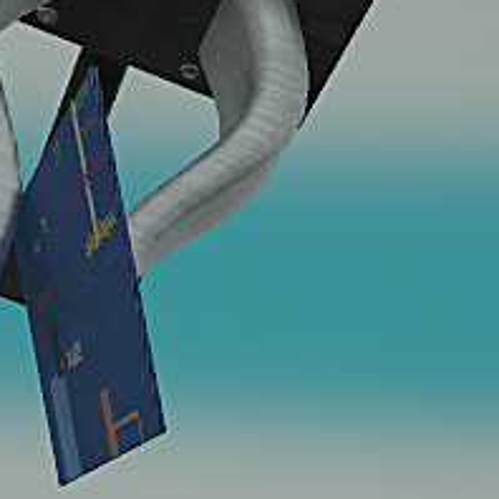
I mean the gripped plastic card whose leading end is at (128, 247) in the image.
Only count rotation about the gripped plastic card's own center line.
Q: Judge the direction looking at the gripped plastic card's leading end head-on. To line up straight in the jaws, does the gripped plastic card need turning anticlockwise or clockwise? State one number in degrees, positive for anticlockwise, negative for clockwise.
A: -30
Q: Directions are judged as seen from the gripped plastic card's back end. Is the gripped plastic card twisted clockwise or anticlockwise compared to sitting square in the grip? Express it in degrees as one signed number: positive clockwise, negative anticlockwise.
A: 30
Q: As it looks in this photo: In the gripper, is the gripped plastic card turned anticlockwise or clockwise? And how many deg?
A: 30° anticlockwise
